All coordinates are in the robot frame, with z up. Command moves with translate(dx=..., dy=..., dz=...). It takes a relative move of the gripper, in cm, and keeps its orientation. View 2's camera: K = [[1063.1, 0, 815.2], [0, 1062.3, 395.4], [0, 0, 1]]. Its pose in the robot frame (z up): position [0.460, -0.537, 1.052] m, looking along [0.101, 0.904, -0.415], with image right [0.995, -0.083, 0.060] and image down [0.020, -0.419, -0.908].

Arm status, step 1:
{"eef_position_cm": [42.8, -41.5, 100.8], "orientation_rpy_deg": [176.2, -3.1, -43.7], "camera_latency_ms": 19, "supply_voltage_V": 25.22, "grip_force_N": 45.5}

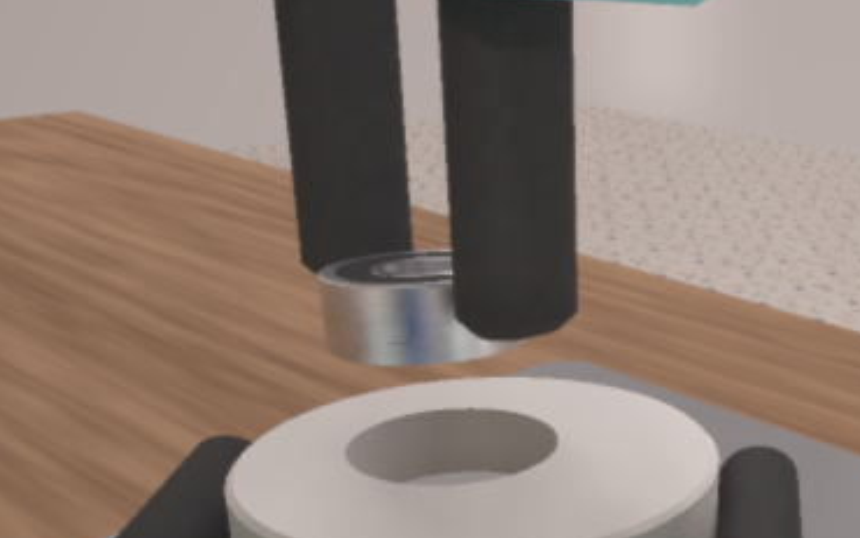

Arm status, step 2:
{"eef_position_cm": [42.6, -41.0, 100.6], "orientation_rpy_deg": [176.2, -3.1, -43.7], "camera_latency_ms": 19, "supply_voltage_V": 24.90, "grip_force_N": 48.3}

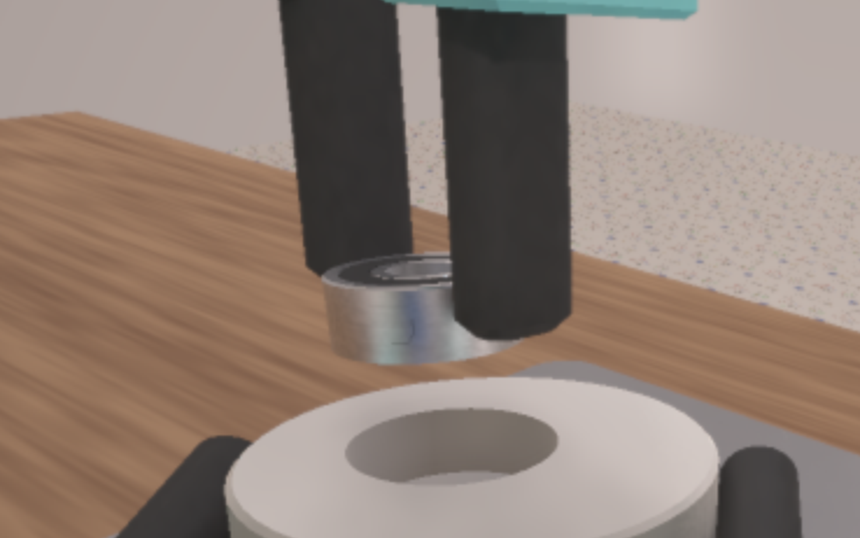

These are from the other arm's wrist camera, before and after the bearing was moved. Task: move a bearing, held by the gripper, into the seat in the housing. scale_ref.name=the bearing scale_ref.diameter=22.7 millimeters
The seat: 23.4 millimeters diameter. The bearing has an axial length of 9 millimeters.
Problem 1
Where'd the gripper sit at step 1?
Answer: [42.8, -41.5, 100.8]
